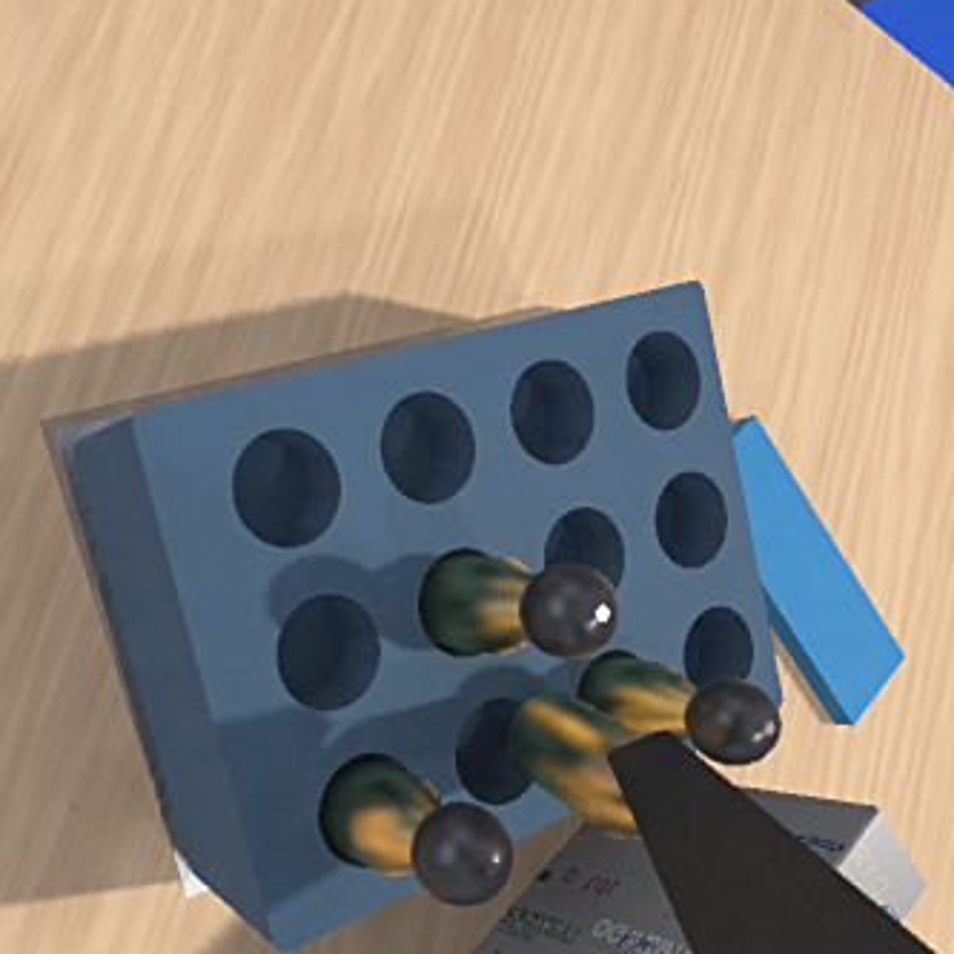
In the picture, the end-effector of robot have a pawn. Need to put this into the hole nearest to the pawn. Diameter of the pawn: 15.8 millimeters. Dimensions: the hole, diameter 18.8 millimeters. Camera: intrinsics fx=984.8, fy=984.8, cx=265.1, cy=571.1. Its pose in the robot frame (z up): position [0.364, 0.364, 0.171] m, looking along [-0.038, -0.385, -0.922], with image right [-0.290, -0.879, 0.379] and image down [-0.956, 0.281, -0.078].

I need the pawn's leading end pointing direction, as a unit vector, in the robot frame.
[0.26, -0.14, -0.96]
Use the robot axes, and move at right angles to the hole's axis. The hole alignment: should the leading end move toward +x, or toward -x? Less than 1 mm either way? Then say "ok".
-x
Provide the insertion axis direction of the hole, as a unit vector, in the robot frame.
[0.10, 0.00, -1.00]
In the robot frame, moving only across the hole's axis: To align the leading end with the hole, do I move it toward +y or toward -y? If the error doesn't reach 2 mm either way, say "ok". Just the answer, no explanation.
+y
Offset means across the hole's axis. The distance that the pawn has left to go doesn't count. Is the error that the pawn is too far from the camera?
Yes
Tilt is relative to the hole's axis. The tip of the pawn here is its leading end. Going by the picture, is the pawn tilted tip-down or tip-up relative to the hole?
tip-up
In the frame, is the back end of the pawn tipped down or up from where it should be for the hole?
down
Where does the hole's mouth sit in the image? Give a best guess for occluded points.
[500, 751]
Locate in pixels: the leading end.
[545, 733]
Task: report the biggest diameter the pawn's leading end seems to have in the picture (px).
86
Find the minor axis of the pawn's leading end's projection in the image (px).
69
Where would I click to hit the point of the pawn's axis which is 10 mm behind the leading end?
[581, 756]
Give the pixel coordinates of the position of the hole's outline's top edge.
[513, 699]
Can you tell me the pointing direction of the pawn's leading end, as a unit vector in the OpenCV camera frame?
[-0.32, -0.21, 0.92]
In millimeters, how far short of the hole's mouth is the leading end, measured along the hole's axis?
5 mm
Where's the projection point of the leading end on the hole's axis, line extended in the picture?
[519, 757]
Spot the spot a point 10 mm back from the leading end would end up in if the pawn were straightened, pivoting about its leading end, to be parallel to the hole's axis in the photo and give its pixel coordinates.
[586, 744]
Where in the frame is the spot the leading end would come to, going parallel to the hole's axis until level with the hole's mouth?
[525, 729]
